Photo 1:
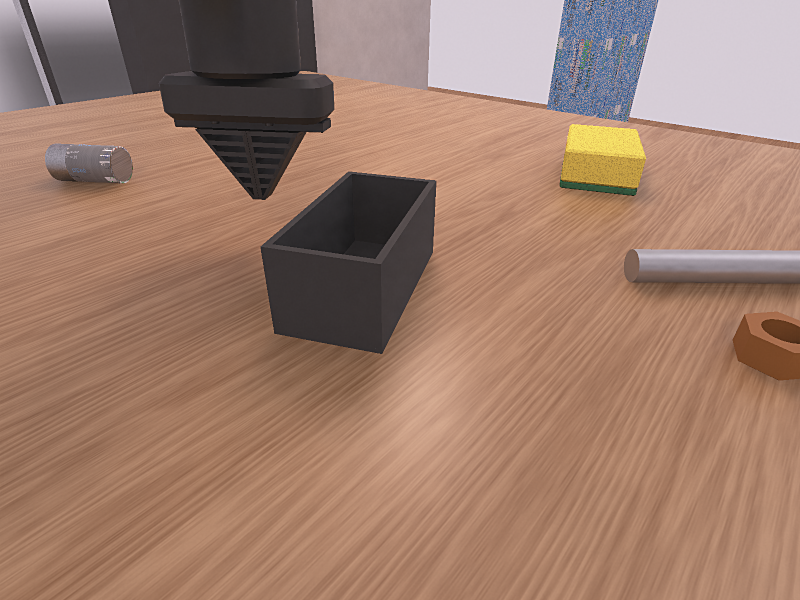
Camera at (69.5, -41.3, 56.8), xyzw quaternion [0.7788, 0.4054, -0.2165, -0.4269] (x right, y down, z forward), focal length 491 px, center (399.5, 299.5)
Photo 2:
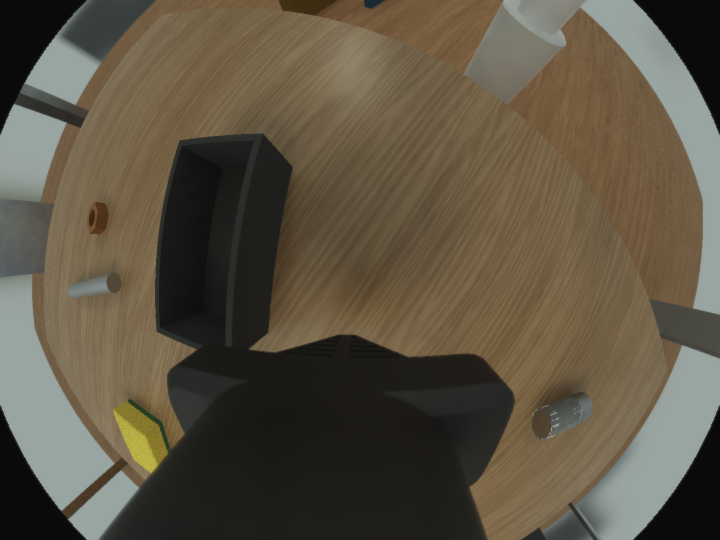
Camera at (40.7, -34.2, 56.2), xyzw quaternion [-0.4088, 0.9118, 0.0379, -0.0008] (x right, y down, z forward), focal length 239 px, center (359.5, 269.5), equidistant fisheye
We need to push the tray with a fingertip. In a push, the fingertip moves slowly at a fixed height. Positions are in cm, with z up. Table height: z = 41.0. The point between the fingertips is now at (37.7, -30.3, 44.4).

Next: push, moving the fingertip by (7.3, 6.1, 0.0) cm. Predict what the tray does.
It slides, and turns clockwise by about 35° (seen from above).

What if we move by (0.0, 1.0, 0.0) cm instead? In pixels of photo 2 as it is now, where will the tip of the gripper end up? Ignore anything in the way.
(334, 356)

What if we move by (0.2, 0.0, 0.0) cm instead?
(344, 342)

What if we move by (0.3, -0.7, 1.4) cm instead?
(351, 344)

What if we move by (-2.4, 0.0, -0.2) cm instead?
(376, 373)
